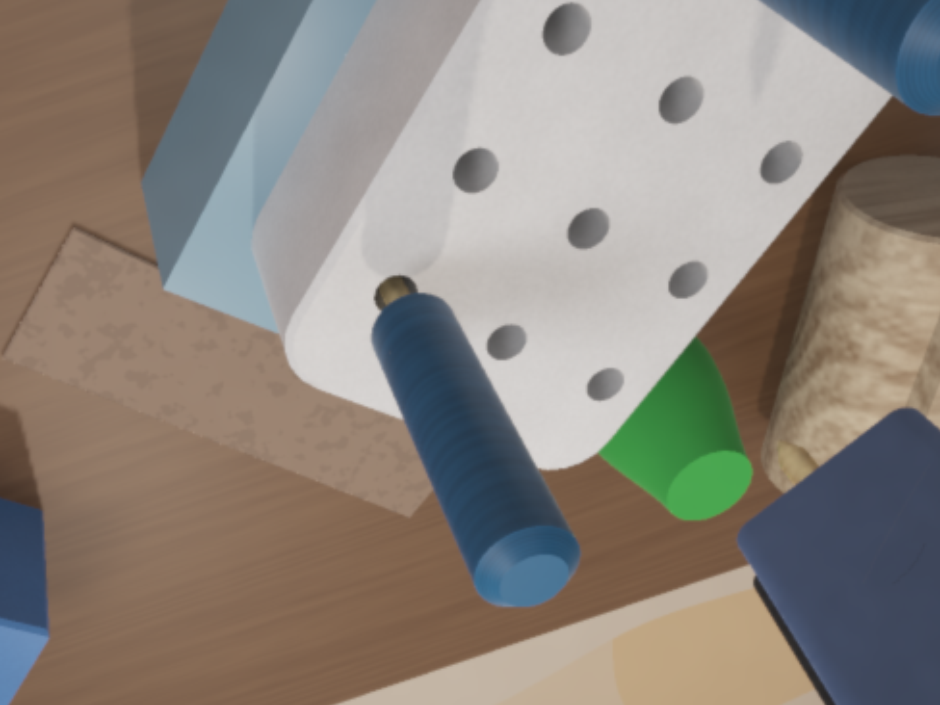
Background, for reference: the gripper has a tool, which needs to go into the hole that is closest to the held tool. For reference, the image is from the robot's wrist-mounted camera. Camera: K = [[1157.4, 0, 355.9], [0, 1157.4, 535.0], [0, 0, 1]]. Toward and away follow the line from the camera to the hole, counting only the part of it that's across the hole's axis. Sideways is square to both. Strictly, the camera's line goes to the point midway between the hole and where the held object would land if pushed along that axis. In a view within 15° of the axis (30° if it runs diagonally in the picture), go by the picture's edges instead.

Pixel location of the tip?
(779, 441)

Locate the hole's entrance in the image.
(688, 280)

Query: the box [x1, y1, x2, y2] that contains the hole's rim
[668, 261, 708, 298]

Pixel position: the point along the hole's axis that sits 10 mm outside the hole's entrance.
(719, 317)

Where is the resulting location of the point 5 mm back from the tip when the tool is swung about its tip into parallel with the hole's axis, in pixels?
(799, 466)

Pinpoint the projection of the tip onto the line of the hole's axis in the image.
(800, 413)

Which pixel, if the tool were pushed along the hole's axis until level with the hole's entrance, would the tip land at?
(671, 307)

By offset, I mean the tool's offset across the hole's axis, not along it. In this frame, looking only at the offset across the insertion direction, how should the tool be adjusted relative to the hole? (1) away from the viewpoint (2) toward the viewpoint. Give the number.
2

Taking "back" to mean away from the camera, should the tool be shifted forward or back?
forward

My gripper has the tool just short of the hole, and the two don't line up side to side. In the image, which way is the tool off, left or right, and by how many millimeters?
Left, 4.1 mm

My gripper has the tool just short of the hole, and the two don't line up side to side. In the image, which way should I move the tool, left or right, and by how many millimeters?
Right, 4.1 mm

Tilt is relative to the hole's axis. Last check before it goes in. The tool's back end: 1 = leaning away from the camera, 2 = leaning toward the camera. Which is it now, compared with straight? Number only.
2

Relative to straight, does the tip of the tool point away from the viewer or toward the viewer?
away
